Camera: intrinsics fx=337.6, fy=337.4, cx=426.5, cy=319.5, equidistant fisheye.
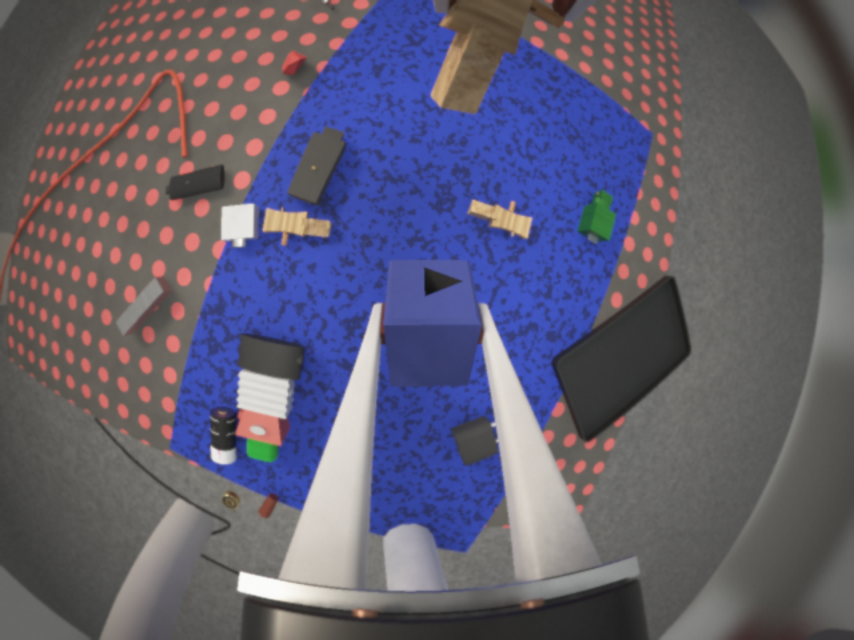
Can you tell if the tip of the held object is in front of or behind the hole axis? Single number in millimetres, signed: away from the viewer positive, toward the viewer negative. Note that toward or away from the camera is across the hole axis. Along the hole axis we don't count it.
-3.4
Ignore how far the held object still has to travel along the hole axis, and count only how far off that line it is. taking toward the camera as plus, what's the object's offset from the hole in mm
+3.4 mm
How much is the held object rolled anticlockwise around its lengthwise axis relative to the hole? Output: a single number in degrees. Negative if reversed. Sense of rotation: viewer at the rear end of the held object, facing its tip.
9
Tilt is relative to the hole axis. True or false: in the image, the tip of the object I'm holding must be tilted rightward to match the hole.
True
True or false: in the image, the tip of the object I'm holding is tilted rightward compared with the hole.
False
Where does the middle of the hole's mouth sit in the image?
(437, 281)
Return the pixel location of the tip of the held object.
(448, 105)
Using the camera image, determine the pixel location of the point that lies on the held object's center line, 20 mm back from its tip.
(475, 43)
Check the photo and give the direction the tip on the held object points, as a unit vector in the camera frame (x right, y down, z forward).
[-0.33, 0.64, 0.69]
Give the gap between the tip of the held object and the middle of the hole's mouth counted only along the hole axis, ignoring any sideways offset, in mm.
68.9
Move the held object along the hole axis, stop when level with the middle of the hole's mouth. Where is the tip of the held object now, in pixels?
(438, 286)
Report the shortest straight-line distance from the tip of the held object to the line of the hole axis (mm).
3.4
